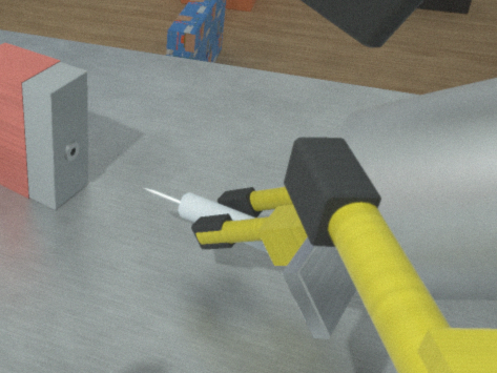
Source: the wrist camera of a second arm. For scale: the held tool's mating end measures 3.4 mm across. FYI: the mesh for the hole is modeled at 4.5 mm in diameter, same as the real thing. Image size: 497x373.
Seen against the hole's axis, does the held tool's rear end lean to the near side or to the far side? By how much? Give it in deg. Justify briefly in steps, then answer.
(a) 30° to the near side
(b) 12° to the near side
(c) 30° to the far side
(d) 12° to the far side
If it were straight, the held tool would be seen about 66° from end-on
It's seen about 78° from end-on
Its rear end leans 78 - 66 = 12° to the far side, so its leading end points to the near side
So: d
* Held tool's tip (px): (143, 187)
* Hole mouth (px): (73, 151)
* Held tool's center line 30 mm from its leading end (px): (203, 212)
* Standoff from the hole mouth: 44.0 mm
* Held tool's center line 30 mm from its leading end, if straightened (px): (200, 212)
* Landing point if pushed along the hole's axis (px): (71, 156)
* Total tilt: 12°
